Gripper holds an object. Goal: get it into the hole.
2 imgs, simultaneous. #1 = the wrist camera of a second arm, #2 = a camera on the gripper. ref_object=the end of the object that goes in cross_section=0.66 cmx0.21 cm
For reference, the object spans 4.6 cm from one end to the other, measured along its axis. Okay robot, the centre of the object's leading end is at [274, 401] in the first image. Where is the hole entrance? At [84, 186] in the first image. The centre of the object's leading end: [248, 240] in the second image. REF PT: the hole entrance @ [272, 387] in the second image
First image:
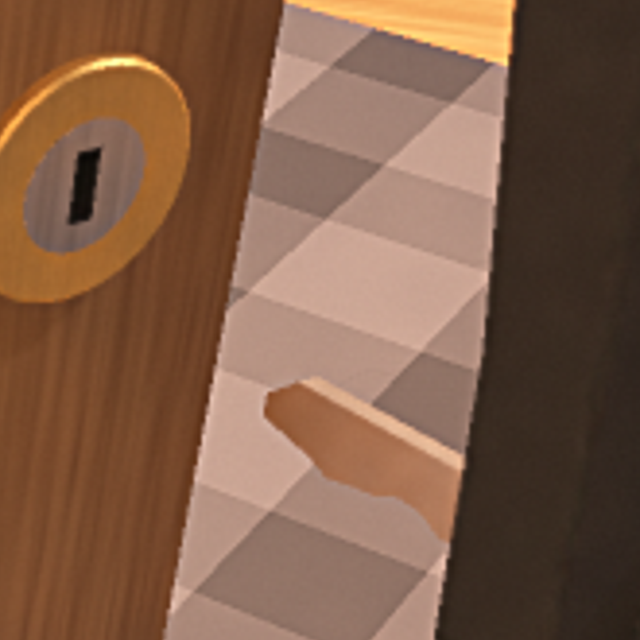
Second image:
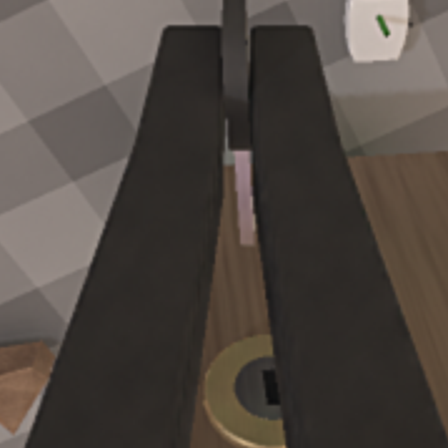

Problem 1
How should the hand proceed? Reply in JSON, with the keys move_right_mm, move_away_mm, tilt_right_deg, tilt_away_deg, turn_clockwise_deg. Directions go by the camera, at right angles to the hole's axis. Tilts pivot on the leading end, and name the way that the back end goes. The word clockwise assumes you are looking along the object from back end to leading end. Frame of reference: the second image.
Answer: {"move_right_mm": 4.3, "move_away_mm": -8.3, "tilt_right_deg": 3, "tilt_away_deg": 6, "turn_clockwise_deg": -6}

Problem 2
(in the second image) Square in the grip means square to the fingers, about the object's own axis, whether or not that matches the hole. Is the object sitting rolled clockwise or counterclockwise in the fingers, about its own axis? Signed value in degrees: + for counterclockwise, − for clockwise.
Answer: 0
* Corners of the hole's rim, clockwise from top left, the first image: [77, 152], [101, 146], [91, 219], [66, 226]
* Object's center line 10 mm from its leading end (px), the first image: [363, 451]
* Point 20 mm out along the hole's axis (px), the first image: [231, 295]
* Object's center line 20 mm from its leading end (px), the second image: [242, 149]
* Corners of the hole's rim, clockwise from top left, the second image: [261, 370], [276, 369], [282, 404], [267, 405]
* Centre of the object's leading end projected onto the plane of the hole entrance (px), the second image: [247, 346]
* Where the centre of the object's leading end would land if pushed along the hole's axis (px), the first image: [100, 267]

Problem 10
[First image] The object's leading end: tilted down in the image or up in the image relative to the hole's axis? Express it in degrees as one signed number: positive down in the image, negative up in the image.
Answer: 6

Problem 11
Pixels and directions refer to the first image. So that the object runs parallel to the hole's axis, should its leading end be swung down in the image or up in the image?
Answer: Up
